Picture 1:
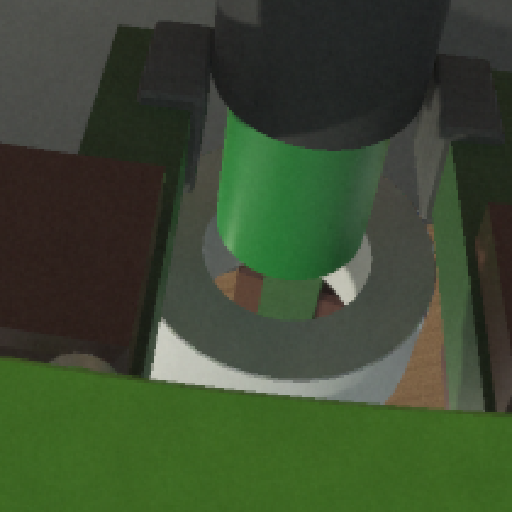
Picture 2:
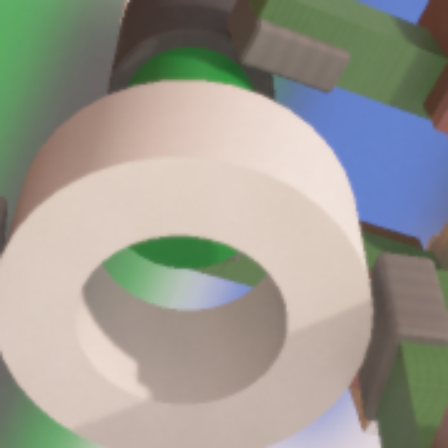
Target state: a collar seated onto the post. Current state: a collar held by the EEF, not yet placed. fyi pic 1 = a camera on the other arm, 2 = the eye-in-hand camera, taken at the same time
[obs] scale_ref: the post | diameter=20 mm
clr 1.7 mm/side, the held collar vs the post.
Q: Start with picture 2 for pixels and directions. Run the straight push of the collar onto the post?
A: Yes. It's lined up and straight, so push it straight on.
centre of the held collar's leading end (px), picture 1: (287, 250)
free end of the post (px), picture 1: (290, 220)
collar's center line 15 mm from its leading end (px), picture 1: (275, 310)
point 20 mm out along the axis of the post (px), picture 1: (274, 303)
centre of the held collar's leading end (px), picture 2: (186, 233)
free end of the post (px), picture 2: (185, 204)
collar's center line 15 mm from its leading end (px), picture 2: (182, 306)
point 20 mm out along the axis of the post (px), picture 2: (180, 296)
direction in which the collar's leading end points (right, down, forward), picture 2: [0.08, -0.46, 0.89]
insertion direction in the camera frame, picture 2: [0.08, -0.46, 0.89]
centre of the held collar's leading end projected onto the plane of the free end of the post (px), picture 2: (187, 207)
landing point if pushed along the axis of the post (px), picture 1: (293, 223)
